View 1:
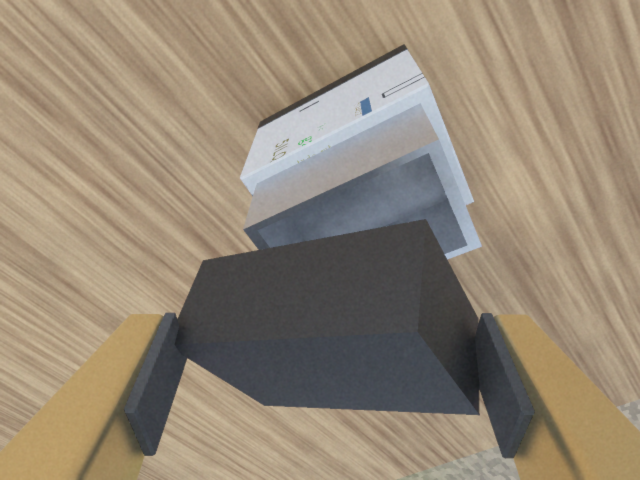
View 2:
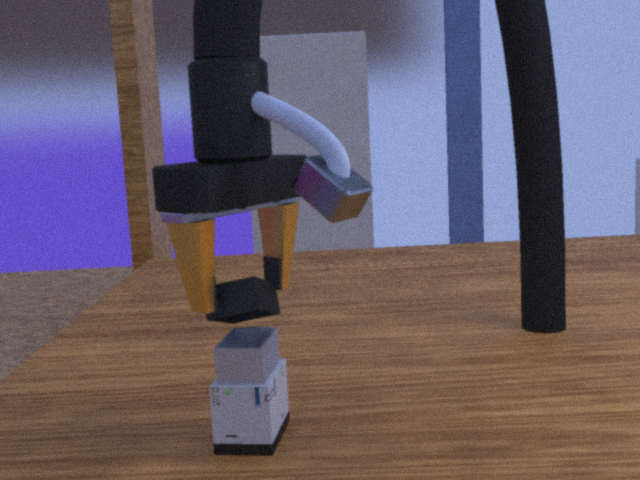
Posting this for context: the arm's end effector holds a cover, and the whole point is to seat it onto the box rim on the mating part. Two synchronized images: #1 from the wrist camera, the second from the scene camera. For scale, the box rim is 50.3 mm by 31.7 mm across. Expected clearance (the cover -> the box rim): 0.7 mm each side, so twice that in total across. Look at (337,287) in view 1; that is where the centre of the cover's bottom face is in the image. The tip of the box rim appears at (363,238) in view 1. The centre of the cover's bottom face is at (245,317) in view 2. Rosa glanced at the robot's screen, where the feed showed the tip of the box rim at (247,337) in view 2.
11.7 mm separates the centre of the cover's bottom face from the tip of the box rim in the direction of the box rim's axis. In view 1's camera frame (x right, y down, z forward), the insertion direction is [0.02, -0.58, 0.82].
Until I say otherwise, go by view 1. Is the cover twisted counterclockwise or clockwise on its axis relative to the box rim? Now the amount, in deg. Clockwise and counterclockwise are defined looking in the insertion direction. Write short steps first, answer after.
Across its leading end, its midline runs from (248,297) to (455,273)
Matched to the box rim, that would run from (248,298) to (455,273)
So it's rolled about 1° clockwise
Answer: clockwise, 1°
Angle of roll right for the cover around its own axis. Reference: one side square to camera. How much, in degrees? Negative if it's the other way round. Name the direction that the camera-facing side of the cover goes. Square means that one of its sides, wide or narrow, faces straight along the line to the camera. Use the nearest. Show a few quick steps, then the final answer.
Across its leading end, its midline runs from (248,297) to (455,273)
Square to the camera, that would run from (225,263) to (454,312)
So it's rolled about 34° left
Answer: -34
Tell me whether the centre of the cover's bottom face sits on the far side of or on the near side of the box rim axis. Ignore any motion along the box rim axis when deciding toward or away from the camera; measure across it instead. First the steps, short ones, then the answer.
View 1: leading end at (337,287), box rim at (363,238)
View 2: leading end at (245,317), box rim at (247,337)
Let g be the gap along the axis, d the offset away from view 1's camera, and s the offset to the right in view 1
s ≈ -6.7 mm
In view 1 it looks 10.9 mm out along the axis: 0.58 g + 0.82 d + 0.04 s = 10.9
In view 2 it looks 13.6 mm out along the axis: 0.96 g + 0.17 d - 0.21 s = 13.6
Solving: g = 11.8 mm, d = 5.3 mm
Answer: far side
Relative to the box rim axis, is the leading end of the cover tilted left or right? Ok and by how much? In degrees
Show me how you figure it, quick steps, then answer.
Leading end at (337,287)
20 mm back along its center line: (321,369)
If it were straight, that would be at (339,355)
The difference has a component of 20.1 px left
At about 4.94 px/mm, that's 20.1 / 4.94 = 4.1 mm
Its back end leans asin(4.1 / 20) = 12° that way, so its leading end points right
Answer: right, 12°
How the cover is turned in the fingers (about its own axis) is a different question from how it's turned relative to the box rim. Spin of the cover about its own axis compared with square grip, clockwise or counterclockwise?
counterclockwise
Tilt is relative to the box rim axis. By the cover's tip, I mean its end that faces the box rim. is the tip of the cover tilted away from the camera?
no
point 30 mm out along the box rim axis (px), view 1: (372,327)
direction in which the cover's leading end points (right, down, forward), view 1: [0.20, -0.79, 0.58]
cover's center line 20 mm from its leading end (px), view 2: (240,288)
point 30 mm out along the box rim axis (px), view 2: (244,293)
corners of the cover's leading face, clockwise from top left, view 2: (206,320), (259,309), (280,313), (232,324)
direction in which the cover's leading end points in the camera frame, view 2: [0.19, 0.97, -0.18]
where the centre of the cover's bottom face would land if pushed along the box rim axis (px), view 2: (246,333)
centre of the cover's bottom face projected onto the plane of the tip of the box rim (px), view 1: (337,257)
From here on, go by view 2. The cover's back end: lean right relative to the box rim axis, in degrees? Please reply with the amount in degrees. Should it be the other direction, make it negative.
-6
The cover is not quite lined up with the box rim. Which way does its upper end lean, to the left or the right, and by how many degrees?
To the left, 6°
